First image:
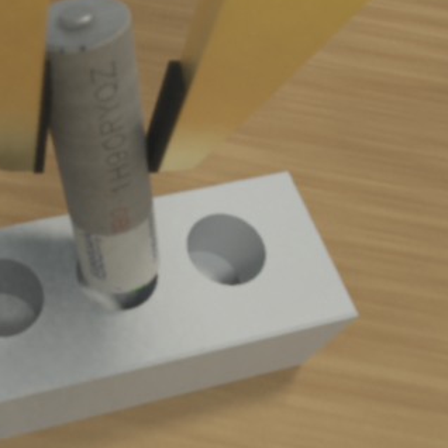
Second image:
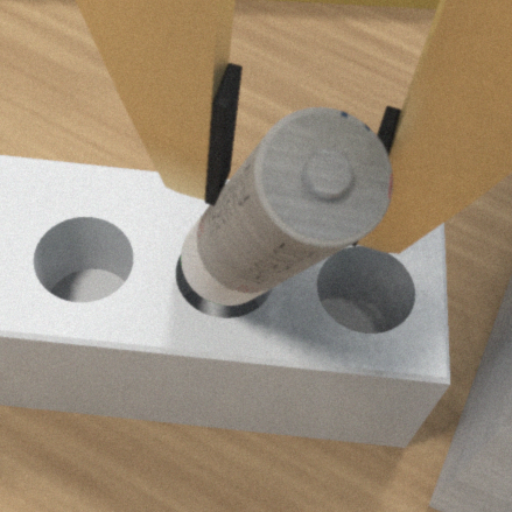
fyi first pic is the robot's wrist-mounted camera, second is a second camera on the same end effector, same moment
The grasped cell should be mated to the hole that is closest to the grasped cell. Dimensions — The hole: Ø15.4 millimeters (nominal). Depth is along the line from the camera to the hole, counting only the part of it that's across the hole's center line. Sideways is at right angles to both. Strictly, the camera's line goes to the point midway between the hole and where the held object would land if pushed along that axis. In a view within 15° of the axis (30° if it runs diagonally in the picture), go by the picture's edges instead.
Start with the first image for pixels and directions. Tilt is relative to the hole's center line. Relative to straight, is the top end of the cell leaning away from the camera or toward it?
It leans 11 degrees away from the camera.
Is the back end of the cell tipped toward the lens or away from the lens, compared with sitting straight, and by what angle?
Away from the lens, 11°
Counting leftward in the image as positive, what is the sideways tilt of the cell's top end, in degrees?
19°
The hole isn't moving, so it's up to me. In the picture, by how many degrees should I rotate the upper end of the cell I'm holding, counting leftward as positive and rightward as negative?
-19°
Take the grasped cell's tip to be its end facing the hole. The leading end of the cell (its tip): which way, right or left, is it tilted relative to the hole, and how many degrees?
Right, 19°
